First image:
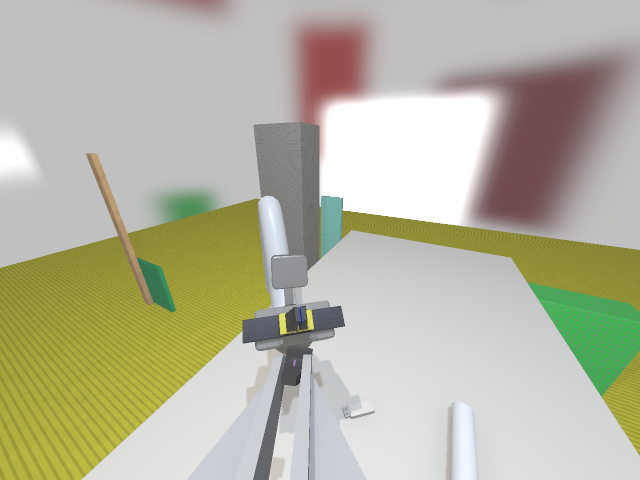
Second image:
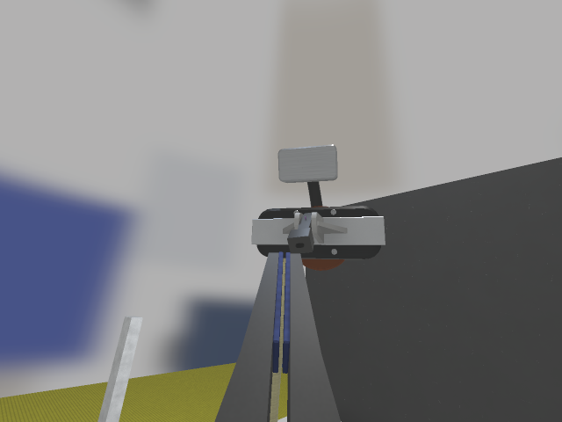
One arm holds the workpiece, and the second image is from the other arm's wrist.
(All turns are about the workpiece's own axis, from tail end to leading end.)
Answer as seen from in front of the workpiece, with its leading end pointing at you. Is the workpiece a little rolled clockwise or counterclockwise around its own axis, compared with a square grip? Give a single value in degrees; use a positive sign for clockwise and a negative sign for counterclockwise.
-7.0
